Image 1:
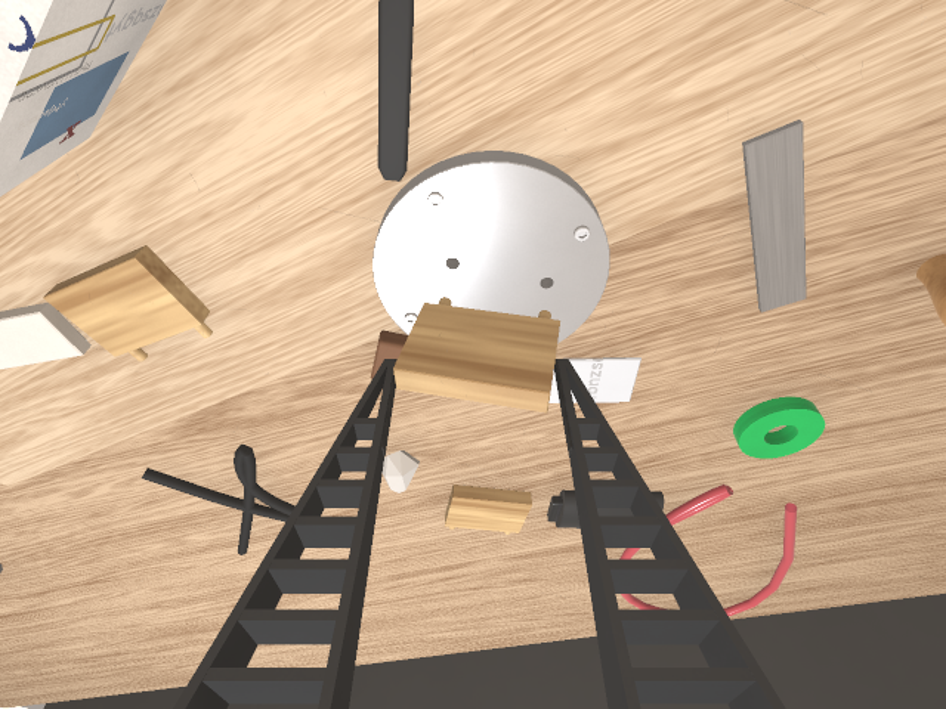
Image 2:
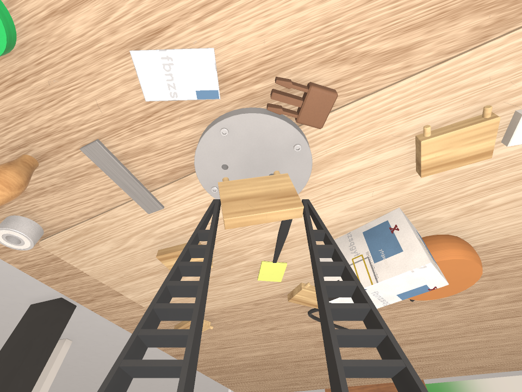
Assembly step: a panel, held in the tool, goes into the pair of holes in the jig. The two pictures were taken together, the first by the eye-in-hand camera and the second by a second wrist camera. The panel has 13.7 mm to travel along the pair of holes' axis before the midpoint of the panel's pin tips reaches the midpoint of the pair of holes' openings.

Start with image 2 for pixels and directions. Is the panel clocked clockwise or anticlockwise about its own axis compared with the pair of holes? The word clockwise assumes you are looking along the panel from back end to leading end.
anticlockwise
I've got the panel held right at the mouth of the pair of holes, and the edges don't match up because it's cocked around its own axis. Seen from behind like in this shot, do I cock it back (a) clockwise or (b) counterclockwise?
a
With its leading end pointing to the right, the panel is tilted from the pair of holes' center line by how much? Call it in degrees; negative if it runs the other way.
-12
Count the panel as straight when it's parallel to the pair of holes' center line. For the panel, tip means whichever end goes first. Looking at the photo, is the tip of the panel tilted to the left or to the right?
To the left.
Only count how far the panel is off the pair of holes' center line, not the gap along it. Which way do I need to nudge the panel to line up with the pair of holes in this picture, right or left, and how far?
Left, 2.1 mm
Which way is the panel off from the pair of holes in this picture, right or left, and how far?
Right, 2.1 mm
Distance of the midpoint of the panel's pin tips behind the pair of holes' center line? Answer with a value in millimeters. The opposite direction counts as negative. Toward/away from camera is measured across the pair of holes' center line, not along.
-6.4
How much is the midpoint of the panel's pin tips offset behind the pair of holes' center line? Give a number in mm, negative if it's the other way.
-6.4
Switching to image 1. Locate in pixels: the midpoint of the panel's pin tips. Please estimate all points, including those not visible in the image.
(494, 307)
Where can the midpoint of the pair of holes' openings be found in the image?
(500, 273)
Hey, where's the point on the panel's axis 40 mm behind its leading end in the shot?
(472, 382)
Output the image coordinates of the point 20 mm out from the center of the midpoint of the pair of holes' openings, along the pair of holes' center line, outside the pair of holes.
(502, 304)
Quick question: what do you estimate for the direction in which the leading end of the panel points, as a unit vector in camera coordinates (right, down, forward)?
[0.21, -0.67, 0.72]
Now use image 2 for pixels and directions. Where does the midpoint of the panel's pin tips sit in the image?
(251, 175)
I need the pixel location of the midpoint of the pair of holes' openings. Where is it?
(248, 171)
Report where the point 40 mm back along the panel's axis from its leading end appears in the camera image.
(263, 213)
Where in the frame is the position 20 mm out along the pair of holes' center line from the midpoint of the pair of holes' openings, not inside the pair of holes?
(248, 187)
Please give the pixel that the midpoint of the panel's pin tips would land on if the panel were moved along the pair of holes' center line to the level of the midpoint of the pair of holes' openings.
(251, 165)
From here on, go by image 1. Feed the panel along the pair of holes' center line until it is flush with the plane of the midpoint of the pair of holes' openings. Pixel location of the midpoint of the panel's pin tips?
(493, 286)
